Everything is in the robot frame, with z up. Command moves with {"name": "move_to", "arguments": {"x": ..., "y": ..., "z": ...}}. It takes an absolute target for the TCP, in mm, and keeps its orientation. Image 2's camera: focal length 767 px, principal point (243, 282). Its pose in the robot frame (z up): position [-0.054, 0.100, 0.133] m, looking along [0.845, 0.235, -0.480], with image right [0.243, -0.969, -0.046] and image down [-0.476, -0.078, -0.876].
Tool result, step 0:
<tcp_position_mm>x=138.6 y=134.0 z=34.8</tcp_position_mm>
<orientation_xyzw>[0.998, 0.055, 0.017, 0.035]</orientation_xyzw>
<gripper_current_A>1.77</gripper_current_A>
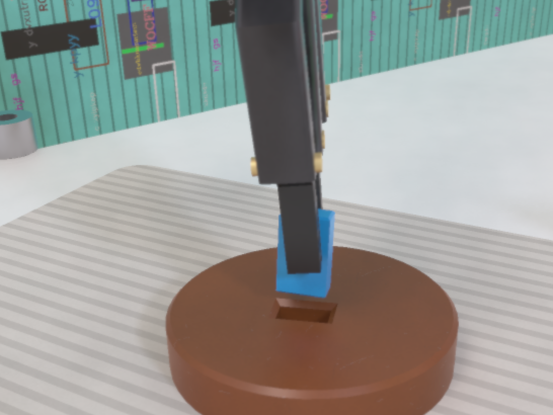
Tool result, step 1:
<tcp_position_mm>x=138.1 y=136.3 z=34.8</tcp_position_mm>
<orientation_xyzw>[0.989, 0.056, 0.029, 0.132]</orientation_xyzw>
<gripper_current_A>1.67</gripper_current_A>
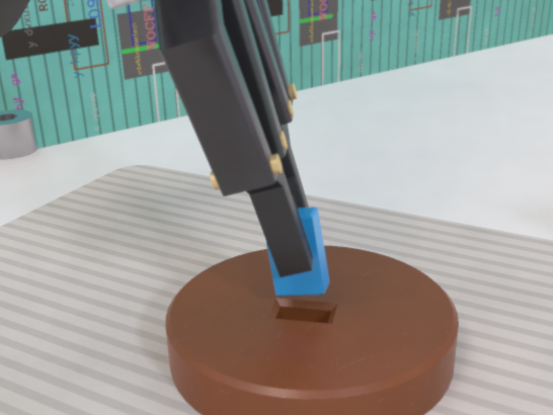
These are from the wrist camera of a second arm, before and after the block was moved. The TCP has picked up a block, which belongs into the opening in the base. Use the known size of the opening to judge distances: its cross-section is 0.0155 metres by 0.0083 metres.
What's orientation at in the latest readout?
[0.989, 0.056, 0.029, 0.132]
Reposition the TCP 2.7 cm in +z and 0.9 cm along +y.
{"name": "move_to", "arguments": {"x": 138.1, "y": 145.3, "z": 61.8}}
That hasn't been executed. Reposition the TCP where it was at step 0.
{"name": "move_to", "arguments": {"x": 138.6, "y": 134.0, "z": 34.8}}
